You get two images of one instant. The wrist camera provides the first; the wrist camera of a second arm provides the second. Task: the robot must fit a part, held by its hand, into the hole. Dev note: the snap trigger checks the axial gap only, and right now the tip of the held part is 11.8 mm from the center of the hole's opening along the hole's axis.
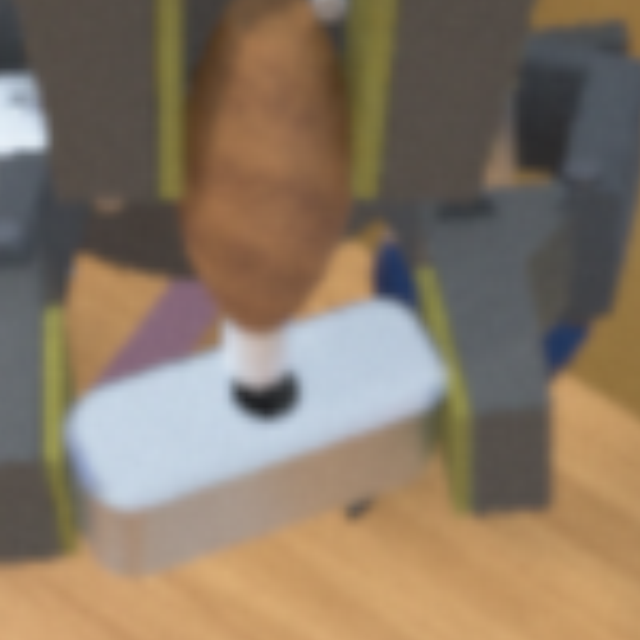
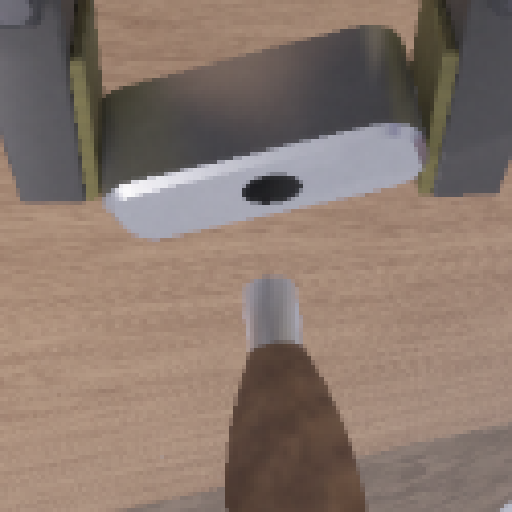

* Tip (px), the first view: (256, 358)
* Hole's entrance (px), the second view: (271, 189)
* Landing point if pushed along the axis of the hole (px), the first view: (254, 422)
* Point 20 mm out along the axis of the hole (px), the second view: (291, 334)
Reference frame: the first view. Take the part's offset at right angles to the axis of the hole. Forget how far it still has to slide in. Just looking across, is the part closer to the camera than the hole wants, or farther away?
closer
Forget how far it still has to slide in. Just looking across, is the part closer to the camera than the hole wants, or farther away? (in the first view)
closer
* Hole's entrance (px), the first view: (265, 390)
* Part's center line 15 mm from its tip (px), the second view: (282, 401)
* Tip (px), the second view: (268, 287)
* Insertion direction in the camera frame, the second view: [-0.08, -0.87, 0.49]
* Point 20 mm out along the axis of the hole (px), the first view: (271, 277)
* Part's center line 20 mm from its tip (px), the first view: (261, 235)
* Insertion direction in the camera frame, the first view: [0.02, 0.66, 0.75]
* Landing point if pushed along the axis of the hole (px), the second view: (258, 205)
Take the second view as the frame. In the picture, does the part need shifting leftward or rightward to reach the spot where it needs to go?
It needs shifting rightward.
